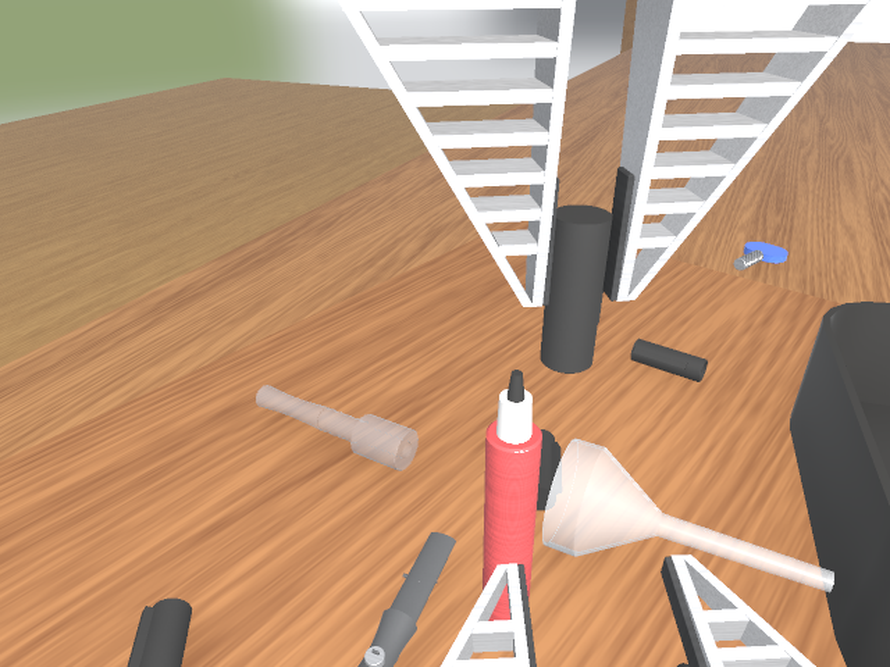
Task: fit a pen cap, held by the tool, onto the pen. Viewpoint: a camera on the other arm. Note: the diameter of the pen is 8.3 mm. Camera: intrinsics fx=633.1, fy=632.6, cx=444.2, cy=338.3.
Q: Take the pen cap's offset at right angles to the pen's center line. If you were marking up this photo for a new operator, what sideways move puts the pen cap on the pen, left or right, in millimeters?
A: Left, 10.4 mm
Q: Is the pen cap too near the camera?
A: Yes
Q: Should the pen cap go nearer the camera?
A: No
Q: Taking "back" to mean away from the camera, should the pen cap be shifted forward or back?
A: back
